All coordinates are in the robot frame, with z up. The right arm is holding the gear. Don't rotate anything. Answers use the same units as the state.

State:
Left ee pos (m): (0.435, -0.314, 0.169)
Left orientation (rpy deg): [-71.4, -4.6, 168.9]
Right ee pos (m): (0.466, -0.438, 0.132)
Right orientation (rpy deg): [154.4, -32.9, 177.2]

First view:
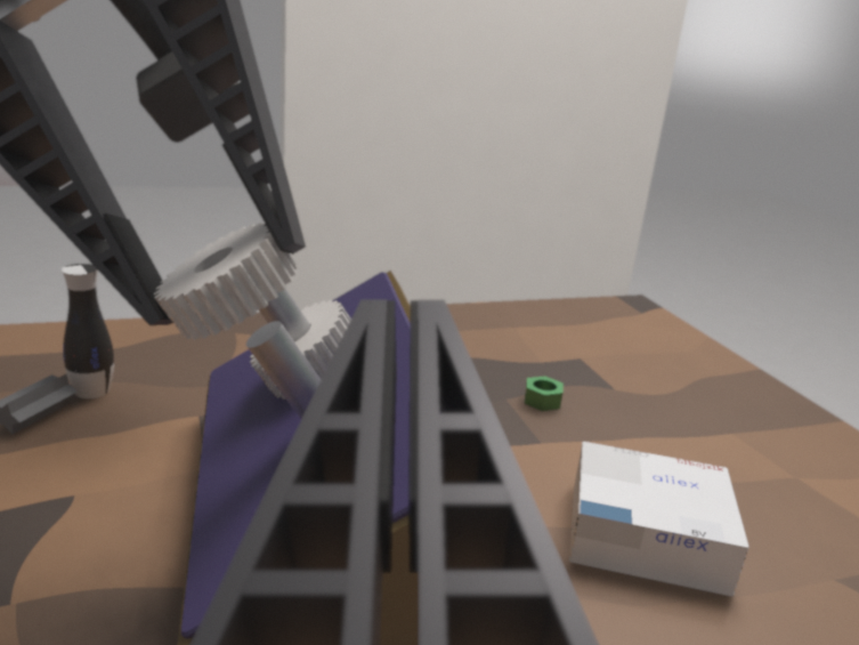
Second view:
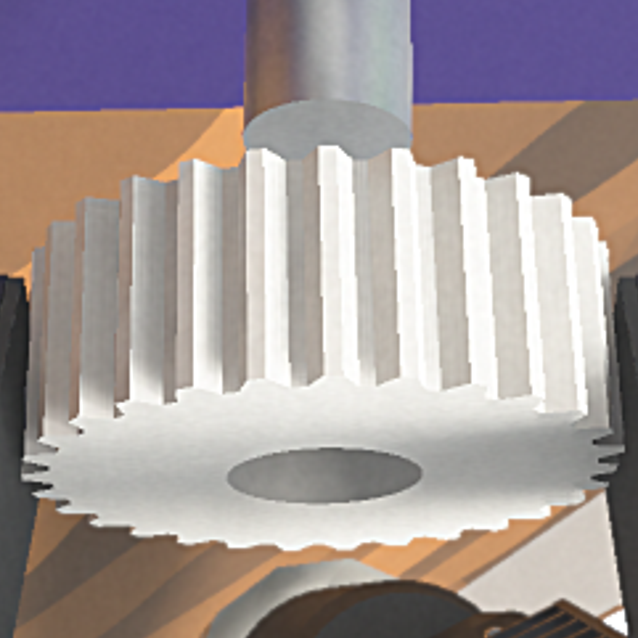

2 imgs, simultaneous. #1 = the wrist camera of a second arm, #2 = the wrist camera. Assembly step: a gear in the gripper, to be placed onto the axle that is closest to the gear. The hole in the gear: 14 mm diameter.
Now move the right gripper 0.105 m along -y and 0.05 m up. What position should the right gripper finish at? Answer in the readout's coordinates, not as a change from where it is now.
(0.466, -0.543, 0.182)
